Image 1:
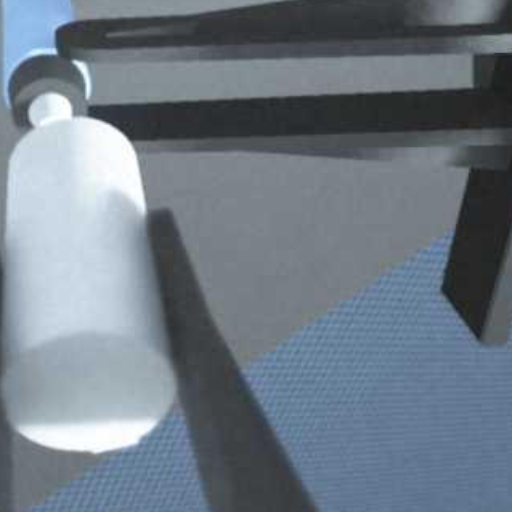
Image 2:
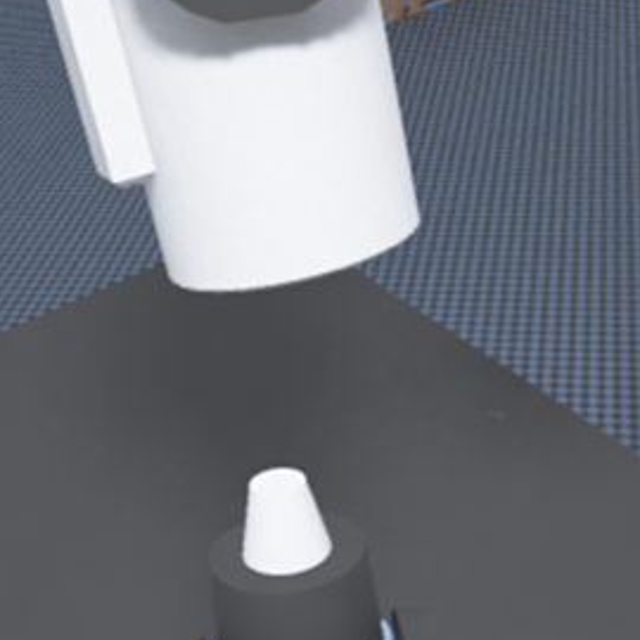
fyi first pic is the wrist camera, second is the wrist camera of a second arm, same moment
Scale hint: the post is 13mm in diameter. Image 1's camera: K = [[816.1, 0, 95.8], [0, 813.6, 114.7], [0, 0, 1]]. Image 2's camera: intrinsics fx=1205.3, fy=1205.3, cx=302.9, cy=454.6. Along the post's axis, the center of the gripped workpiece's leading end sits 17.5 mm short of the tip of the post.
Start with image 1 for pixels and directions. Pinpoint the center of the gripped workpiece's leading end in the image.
(73, 169)

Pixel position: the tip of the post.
(52, 129)

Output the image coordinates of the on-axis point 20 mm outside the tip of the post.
(61, 201)

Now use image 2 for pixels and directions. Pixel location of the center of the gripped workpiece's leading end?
(293, 247)

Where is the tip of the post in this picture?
(277, 482)

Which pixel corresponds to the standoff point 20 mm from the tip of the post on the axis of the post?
(238, 209)

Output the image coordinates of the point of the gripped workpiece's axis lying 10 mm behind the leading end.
(257, 90)

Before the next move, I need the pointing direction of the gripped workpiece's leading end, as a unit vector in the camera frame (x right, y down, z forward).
[0.22, 0.89, 0.41]

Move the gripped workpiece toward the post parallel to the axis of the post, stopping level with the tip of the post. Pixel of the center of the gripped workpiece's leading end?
(323, 487)

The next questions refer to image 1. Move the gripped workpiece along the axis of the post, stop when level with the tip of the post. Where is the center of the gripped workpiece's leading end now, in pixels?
(63, 109)

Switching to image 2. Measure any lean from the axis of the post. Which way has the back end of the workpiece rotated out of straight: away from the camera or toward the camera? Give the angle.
Away from the camera, 2°

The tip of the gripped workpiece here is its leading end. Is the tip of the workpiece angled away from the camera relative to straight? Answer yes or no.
no

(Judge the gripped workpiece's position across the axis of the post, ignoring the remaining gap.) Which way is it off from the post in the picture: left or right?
Right

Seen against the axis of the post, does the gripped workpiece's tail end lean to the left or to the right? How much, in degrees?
Left, 6 degrees

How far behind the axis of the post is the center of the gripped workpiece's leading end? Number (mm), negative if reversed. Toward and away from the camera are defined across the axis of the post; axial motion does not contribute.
-1.7

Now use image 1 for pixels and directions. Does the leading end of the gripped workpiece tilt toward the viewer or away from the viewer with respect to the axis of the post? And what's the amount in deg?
Toward, 5 degrees
